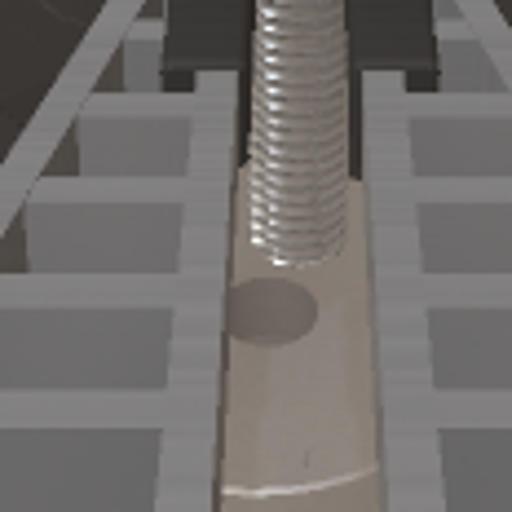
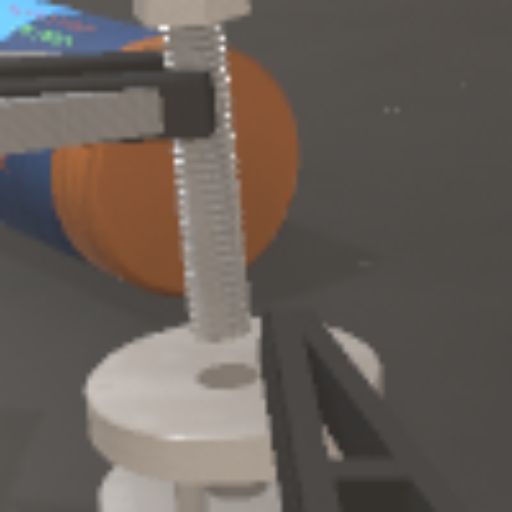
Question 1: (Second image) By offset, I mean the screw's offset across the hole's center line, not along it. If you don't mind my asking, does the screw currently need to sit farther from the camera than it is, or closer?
farther
